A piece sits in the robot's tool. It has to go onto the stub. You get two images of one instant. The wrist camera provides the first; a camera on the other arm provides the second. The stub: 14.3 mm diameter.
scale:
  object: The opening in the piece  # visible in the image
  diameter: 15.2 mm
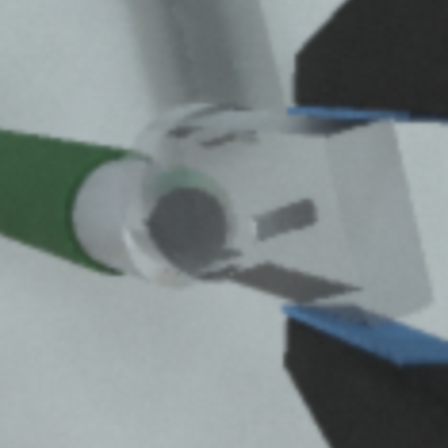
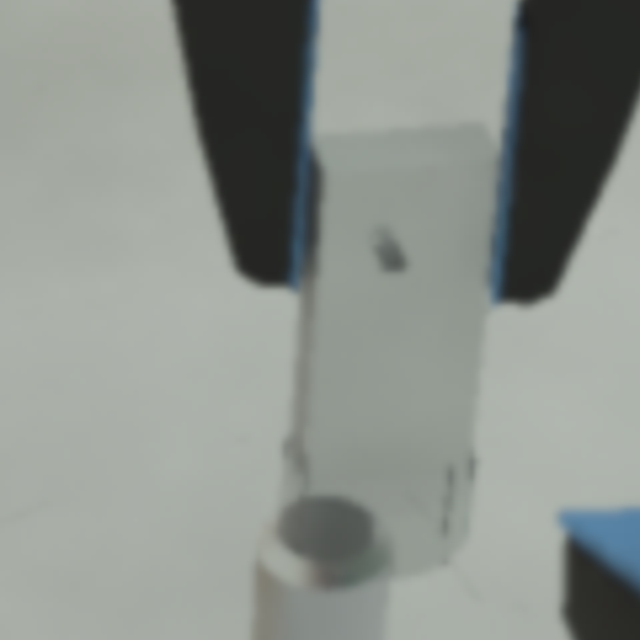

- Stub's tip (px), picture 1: [187, 230]
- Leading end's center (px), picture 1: [197, 188]
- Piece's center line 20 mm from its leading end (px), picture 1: [268, 202]
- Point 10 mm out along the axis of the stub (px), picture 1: [222, 239]
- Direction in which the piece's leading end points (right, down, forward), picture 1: [-0.39, 0.00, 0.92]
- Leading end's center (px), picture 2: [374, 519]
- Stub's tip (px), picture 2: [325, 528]
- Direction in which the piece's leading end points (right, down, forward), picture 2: [-0.09, 0.91, 0.40]
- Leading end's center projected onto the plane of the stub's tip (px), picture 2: [373, 533]
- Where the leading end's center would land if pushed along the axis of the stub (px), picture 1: [191, 187]

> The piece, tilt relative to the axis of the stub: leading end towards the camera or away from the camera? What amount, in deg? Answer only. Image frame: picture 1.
2° away

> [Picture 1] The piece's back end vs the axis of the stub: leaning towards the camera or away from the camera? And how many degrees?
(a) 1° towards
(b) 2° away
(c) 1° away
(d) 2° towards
d

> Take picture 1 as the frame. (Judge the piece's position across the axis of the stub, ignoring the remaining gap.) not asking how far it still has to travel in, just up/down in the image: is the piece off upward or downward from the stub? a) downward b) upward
b

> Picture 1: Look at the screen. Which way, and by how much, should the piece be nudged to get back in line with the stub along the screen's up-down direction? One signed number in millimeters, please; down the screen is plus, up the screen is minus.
+5 mm

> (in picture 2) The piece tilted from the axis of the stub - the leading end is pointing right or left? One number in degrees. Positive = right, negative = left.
-1

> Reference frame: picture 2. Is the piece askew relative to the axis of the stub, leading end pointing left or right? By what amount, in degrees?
1° left

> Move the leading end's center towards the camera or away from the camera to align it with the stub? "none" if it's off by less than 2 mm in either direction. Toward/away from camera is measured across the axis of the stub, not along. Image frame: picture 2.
none
